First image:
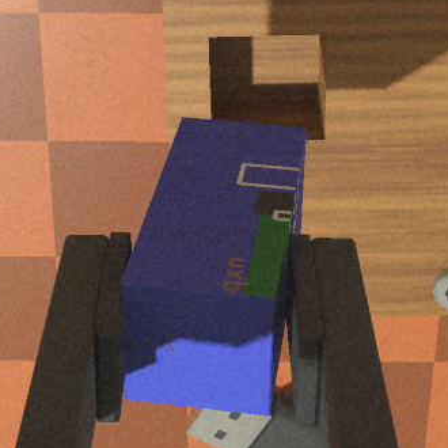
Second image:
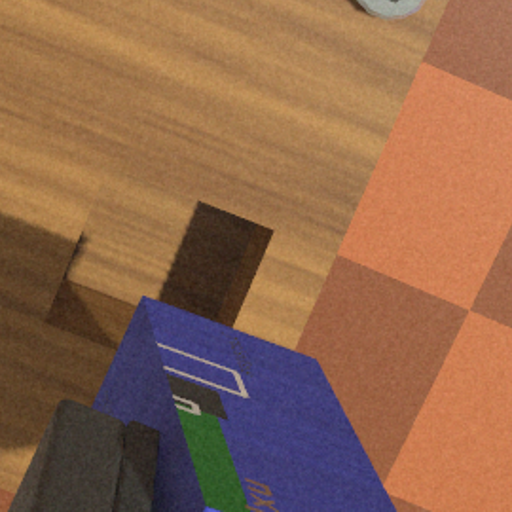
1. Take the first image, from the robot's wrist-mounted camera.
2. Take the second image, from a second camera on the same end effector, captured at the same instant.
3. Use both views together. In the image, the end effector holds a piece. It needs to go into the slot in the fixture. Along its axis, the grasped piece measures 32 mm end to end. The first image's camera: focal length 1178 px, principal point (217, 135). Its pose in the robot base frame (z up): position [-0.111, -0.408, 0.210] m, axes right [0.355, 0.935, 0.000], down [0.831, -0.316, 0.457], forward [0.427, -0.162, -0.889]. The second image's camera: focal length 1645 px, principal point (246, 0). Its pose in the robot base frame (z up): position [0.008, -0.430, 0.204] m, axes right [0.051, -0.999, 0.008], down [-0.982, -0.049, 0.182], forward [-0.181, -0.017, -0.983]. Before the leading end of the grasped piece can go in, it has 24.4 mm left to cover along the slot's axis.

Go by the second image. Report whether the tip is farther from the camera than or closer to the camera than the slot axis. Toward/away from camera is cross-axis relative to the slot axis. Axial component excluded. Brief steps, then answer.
The second image: tip at (191, 411), slot at (158, 276)
The first image: tip at (242, 174), slot at (268, 89)
Let g be the gap along the axis, d the offset away from the second image's camera, and s the offset to the right in the second image
s ≈ 3.7 mm
In the second image it looks 9.7 mm out along the axis: 0.35 g + 0.94 d - 0.03 s = 9.7
In the first image it looks 9.8 mm out along the axis: 0.42 g - 0.88 d + 0.19 s = 9.8
Solving: g = 24.5 mm, d = 1.3 mm
Answer: farther
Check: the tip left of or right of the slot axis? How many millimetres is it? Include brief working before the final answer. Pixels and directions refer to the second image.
Tip at (191, 411), slot at (158, 276)
Gap along the axis ≈ 24.4 mm
Pushed straight in, it lands at (197, 295)
Its miss has a component of 40.7 px right
Scale that way ≈ 11.12 px/mm
Offset = 40.7 / 11.12 = 3.7 mm
Answer: right, 3.7 mm
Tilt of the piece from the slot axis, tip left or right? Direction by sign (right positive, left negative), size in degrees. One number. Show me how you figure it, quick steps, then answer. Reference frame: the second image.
Tip at (191, 411)
10 mm back along its center line: (210, 474)
If it were straight, that would be at (187, 473)
The difference has a component of 23.6 px right
At about 14.37 px/mm, that's 23.6 / 14.37 = 1.6 mm
Its rear end leans asin(1.6 / 10) = 9° that way, so its tip points left
Answer: -9
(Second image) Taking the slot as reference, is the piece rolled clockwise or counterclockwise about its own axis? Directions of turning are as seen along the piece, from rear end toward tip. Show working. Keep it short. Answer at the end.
Across its tip, its midline runs from (102, 380) to (276, 442)
Matched to the slot, that would run from (101, 383) to (278, 438)
So it's rolled about 2° clockwise
Answer: clockwise
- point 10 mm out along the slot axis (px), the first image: (270, 122)
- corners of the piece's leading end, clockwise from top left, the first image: (182, 116), (306, 126), (301, 230), (183, 219)
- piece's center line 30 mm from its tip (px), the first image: (200, 337)
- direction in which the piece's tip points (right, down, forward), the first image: [0.16, -0.50, 0.85]
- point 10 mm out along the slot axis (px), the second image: (153, 318)
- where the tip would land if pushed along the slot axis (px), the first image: (239, 88)
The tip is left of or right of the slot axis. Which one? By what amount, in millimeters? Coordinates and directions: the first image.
left, 3.9 mm
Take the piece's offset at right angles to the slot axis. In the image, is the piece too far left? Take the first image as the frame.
Yes
